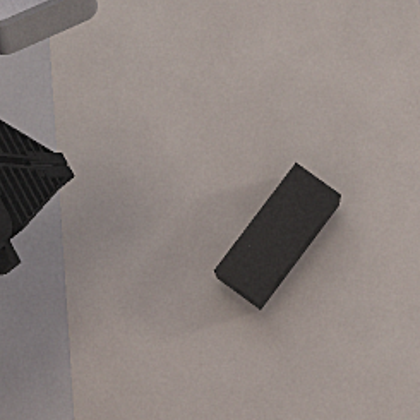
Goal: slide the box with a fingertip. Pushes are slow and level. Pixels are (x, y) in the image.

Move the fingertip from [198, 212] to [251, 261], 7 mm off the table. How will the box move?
It slides, and turns counterclockwise by about 30° (seen from above).
